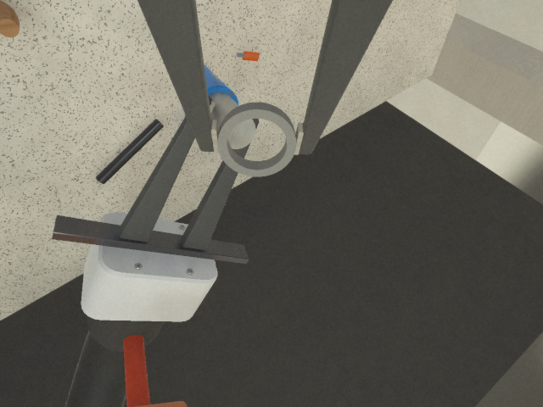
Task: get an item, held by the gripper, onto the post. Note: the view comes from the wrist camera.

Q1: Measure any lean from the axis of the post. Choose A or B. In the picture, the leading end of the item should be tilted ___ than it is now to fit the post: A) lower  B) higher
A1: A
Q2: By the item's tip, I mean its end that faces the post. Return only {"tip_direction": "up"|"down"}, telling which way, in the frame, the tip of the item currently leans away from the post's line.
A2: {"tip_direction": "up"}
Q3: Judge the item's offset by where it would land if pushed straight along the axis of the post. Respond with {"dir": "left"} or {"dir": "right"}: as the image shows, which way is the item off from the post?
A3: {"dir": "right"}
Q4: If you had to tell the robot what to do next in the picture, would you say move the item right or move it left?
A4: I'd say move it left.
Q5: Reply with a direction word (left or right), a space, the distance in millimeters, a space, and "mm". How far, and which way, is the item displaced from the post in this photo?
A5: right 4.7 mm
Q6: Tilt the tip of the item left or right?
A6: Left
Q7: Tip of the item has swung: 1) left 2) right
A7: 2
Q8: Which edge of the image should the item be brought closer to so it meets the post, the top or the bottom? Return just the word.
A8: bottom
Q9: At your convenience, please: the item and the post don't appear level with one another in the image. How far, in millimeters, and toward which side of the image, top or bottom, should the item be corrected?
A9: Toward the bottom, 2.4 mm
